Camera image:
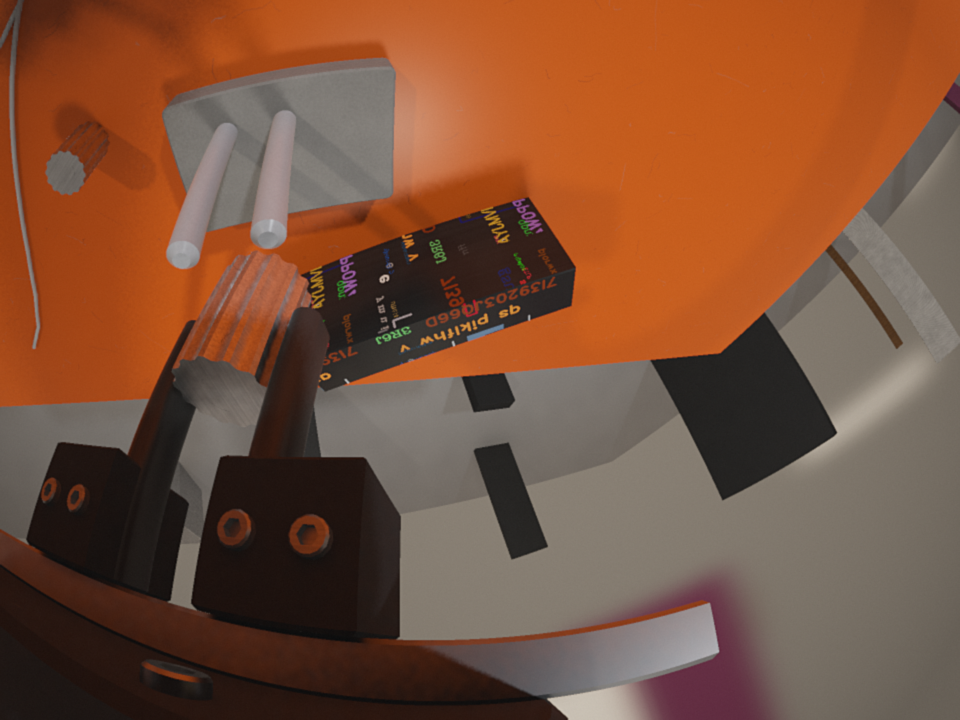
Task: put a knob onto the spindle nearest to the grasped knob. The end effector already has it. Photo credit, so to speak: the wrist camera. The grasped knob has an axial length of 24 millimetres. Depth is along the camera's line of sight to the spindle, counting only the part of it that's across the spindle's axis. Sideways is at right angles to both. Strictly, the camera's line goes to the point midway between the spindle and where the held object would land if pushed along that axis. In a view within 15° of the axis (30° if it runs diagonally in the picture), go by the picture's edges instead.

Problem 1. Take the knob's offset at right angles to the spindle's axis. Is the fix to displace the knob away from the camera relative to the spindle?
No

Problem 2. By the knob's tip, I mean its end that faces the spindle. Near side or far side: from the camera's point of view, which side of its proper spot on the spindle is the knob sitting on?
Far side

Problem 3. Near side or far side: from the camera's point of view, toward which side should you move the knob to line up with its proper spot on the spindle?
Near side

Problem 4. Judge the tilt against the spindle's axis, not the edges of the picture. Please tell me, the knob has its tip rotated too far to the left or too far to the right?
Too far to the right.

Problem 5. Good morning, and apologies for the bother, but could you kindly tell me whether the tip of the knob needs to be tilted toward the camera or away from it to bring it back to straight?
Toward
